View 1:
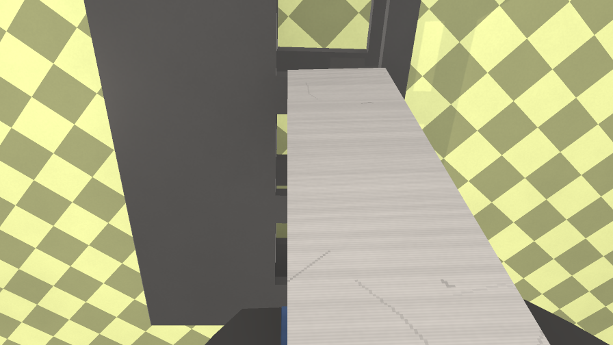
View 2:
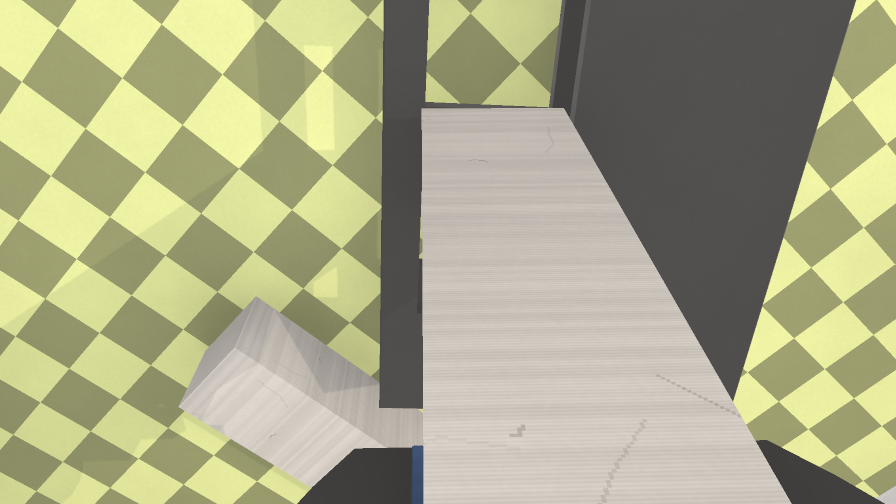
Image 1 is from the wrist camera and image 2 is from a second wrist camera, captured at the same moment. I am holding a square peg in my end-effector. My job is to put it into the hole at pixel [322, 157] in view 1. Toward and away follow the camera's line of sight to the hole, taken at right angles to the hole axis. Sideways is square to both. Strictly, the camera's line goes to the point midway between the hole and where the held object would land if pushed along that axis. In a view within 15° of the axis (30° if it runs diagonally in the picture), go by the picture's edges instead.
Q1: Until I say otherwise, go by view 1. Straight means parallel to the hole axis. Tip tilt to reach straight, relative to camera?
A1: 3° toward the camera.
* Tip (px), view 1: (335, 114)
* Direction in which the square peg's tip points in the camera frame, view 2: [-0.03, -0.50, 0.87]
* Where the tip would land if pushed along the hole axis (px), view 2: (486, 159)
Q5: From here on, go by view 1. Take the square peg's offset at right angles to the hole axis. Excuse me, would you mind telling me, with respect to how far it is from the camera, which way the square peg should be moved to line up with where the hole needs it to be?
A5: Farther from the camera
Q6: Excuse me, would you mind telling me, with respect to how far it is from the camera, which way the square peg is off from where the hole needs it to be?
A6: Too near the camera
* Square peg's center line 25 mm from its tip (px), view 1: (344, 153)
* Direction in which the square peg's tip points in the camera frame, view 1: [-0.03, -0.50, 0.87]
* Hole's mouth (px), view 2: (504, 64)
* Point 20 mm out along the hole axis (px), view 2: (517, 88)
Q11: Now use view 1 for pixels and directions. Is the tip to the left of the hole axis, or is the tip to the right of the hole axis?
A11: Right
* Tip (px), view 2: (490, 174)
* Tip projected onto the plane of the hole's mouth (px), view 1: (333, 102)
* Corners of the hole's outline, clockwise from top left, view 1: (275, 114), (374, 116), (364, 196), (275, 195)
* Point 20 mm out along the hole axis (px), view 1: (326, 191)
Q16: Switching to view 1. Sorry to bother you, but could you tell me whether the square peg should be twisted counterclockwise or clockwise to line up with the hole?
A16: Clockwise
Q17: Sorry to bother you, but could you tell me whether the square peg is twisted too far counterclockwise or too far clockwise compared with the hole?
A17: Counterclockwise
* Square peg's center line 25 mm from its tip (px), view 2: (503, 231)
